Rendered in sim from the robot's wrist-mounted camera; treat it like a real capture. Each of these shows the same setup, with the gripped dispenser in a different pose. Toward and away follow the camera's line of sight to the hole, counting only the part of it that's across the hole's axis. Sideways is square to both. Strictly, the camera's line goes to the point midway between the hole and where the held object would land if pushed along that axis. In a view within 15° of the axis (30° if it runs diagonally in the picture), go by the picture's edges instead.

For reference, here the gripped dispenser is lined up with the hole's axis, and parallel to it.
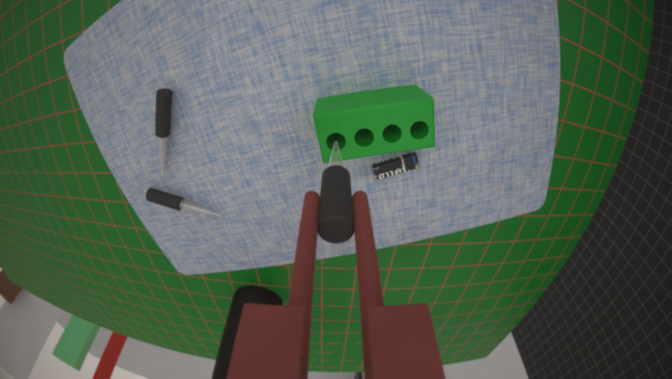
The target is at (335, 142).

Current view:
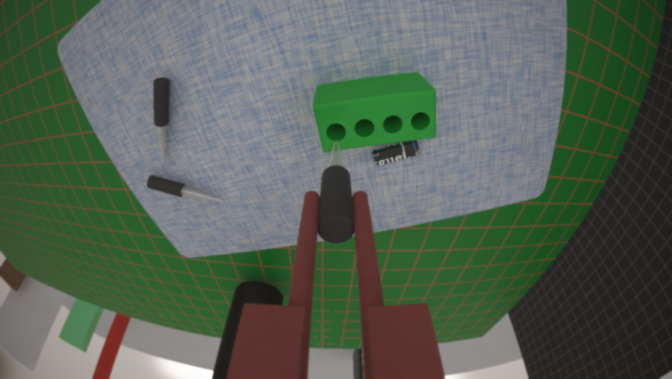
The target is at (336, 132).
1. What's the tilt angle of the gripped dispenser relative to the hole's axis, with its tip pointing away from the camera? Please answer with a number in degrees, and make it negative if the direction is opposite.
6

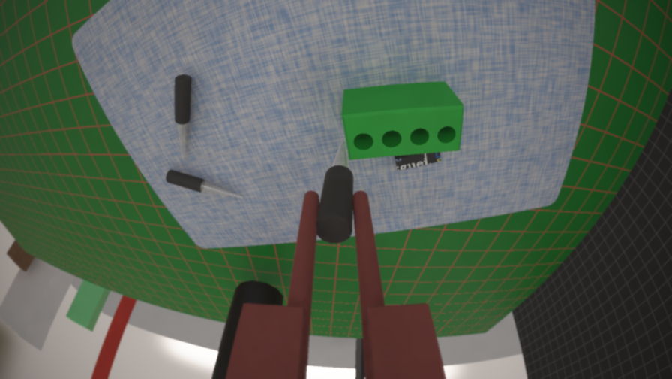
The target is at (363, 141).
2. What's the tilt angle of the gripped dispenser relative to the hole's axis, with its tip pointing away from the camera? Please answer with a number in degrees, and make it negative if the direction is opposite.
9

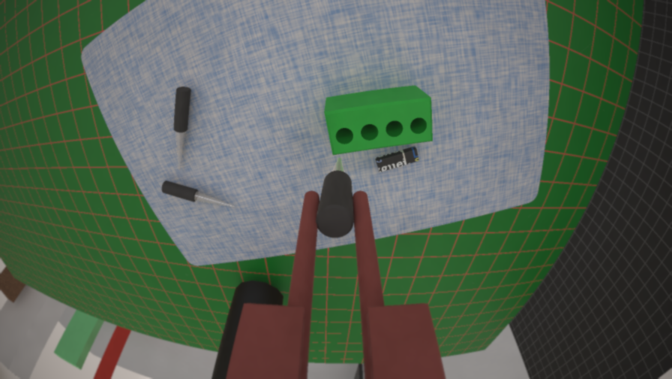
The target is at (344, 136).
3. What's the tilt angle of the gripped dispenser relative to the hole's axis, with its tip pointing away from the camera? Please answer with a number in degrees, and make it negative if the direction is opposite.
10

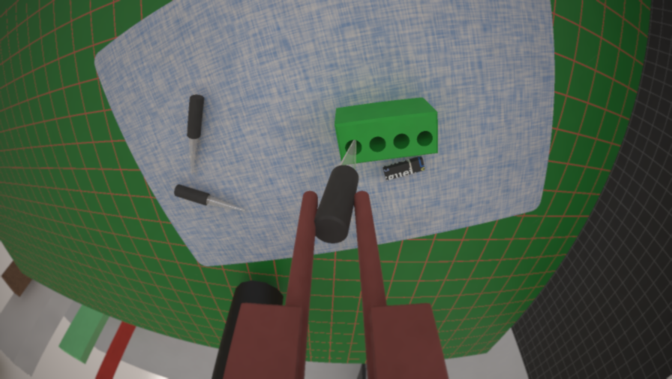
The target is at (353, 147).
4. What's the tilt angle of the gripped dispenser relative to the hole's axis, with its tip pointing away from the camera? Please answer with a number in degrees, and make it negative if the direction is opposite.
0

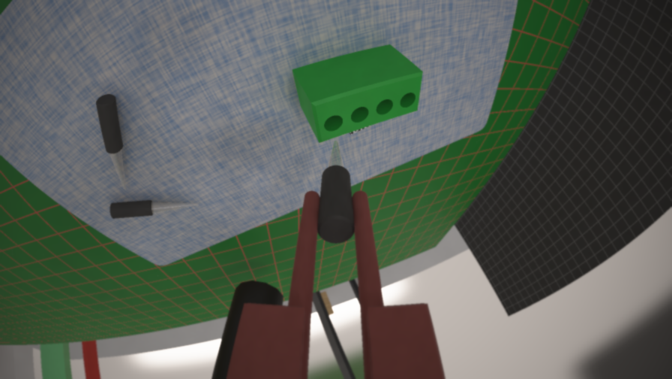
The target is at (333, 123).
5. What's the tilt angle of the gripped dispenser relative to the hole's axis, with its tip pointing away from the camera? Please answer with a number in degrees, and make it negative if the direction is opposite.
28

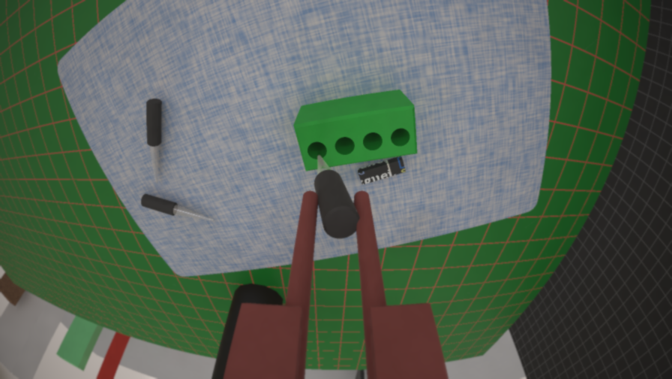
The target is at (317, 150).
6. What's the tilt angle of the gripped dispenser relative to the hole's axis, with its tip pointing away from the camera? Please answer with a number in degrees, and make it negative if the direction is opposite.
11

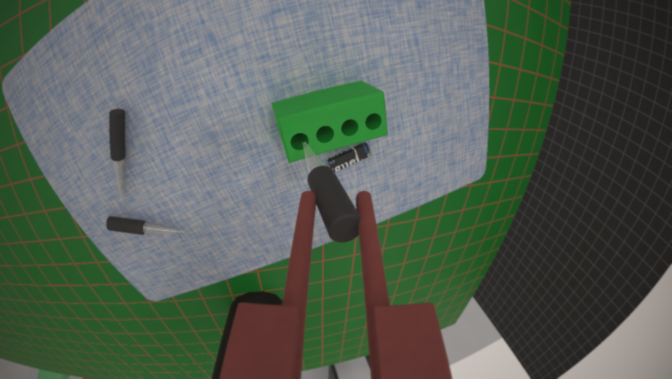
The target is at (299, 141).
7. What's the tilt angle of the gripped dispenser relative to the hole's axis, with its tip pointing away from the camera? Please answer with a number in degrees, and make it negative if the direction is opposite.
0
